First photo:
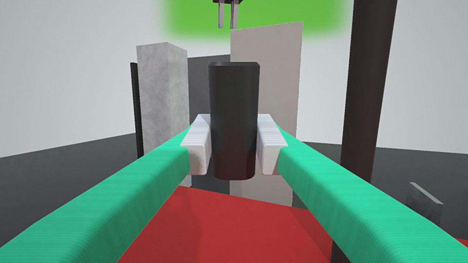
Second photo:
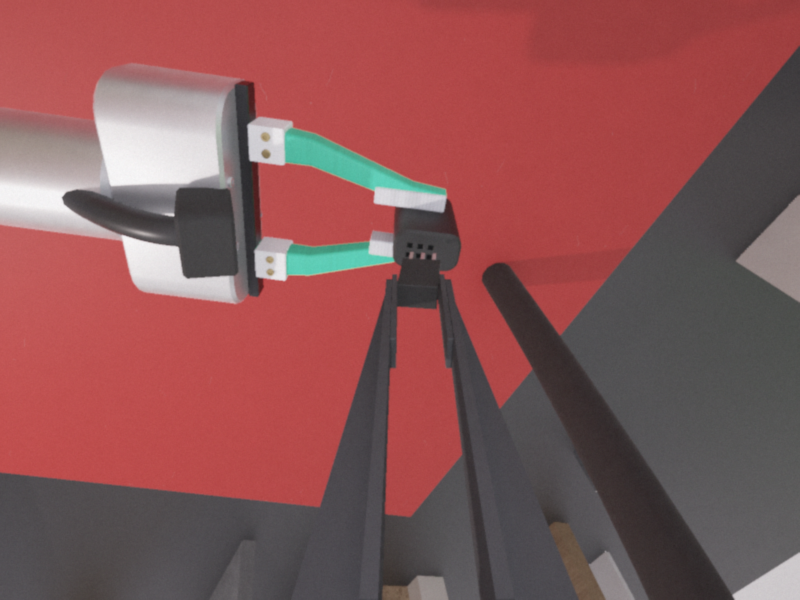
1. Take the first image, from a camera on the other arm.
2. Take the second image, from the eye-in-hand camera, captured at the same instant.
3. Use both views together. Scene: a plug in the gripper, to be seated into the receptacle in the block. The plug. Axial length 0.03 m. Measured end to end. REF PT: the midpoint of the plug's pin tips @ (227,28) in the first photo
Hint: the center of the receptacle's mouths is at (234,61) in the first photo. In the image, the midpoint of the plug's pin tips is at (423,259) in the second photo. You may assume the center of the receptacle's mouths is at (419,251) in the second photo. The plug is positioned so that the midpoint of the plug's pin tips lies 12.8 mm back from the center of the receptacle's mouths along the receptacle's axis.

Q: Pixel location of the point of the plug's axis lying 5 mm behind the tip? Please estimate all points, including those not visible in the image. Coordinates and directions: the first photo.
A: (227,13)

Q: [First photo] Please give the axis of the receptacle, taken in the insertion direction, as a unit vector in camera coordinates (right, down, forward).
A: [0.00, 0.94, 0.35]

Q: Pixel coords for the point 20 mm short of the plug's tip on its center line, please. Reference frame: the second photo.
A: (419,283)

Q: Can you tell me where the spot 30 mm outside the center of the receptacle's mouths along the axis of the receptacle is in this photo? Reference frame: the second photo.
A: (421,284)

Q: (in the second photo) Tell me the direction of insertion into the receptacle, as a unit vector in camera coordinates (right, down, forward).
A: [0.00, -0.55, 0.84]

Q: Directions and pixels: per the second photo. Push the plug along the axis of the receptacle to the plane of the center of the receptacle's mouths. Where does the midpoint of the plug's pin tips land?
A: (422,246)

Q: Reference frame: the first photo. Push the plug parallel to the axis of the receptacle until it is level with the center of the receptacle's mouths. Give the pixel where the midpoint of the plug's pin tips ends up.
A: (227,61)

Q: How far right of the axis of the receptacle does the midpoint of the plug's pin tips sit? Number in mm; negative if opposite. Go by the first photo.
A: -2.9

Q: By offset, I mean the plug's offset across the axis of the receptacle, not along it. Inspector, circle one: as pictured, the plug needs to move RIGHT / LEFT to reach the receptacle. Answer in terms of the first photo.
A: Right

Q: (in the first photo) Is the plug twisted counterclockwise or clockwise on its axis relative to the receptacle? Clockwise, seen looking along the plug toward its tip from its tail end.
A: counterclockwise

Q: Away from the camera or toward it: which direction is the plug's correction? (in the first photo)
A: Toward the camera.

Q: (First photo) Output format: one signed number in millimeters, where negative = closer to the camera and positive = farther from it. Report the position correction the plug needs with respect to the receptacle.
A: -0.8
